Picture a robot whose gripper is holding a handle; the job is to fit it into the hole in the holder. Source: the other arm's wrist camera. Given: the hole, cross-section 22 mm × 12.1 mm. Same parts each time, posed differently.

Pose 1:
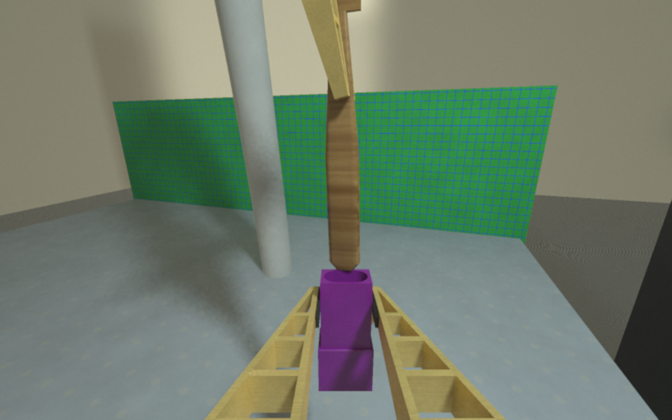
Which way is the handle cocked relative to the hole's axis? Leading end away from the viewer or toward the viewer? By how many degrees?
2° away
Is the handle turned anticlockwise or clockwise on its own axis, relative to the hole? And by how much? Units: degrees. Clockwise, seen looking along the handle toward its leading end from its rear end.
14° clockwise
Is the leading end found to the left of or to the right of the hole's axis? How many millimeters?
0.6 mm left
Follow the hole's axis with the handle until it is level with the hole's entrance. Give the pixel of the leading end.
[344, 270]

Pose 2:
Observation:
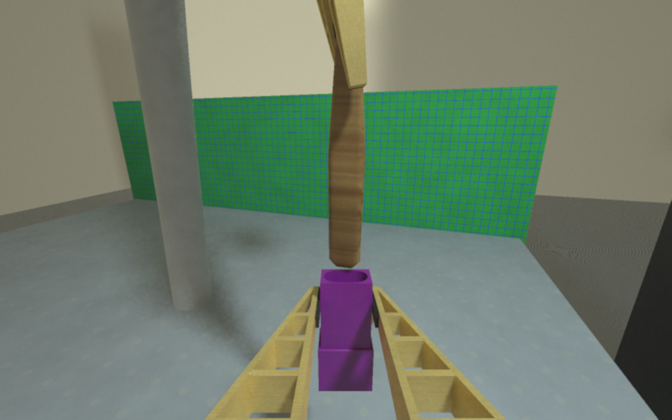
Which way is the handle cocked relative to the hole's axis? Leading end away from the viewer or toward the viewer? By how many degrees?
12° away
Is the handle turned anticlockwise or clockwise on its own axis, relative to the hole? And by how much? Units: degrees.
12° clockwise
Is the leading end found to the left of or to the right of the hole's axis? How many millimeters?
0.9 mm left
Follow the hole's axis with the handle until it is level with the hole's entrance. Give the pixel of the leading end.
[344, 270]

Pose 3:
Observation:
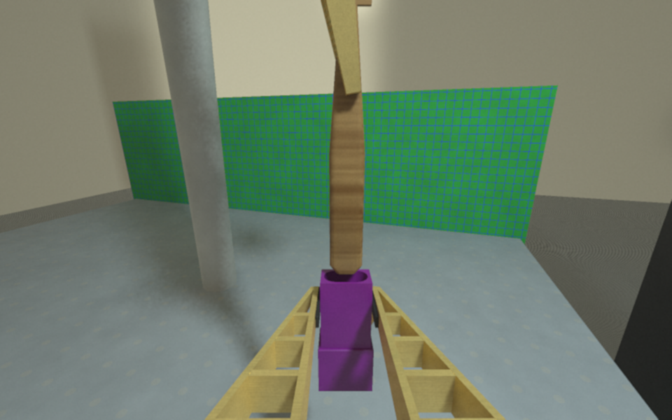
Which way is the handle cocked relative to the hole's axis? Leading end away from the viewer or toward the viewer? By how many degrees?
0°
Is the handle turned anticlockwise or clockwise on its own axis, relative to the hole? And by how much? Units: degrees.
0°
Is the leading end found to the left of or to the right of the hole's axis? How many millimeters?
0.0 mm
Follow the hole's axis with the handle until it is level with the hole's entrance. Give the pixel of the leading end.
[345, 276]

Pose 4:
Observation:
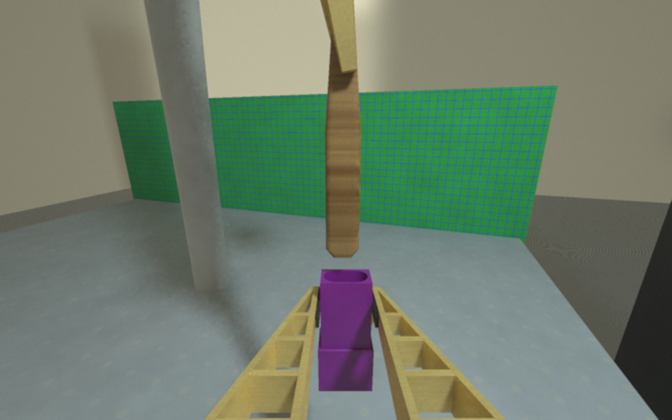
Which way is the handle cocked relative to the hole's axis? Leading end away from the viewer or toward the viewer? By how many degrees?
0°
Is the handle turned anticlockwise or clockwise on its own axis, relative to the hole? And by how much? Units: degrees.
0°
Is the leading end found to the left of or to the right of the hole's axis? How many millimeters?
1.8 mm left
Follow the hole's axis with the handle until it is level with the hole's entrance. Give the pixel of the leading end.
[342, 275]

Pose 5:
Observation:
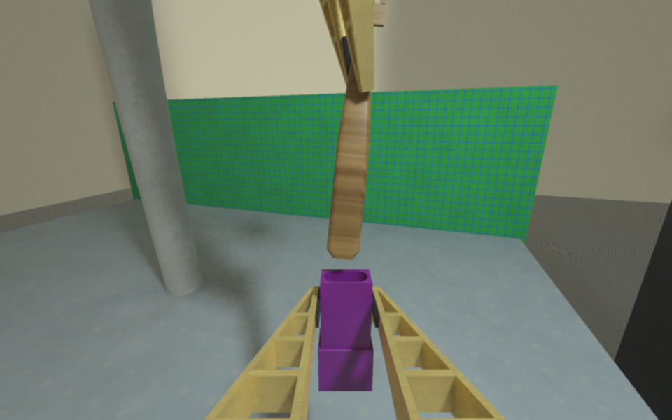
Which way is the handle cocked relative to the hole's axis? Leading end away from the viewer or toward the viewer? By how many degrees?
14° toward
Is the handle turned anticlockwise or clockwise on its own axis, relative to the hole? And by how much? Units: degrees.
2° clockwise
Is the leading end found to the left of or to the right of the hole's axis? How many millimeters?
1.9 mm left
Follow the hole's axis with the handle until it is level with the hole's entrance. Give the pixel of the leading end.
[342, 275]

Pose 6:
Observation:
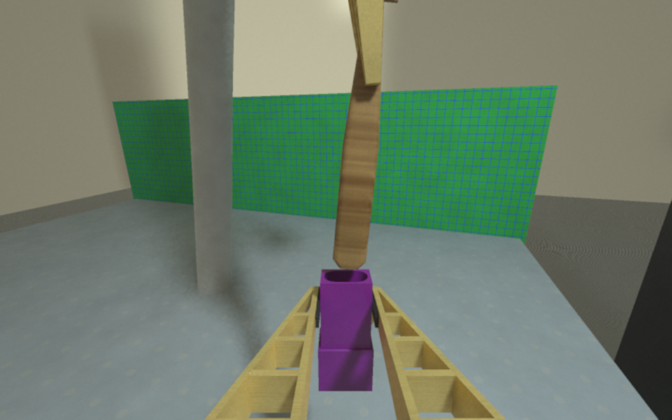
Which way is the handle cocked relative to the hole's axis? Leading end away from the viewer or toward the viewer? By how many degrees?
3° toward
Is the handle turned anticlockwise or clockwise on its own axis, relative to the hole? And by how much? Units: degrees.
2° clockwise
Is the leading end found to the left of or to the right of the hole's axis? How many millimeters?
1.3 mm right
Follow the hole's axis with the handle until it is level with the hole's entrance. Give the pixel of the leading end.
[348, 278]
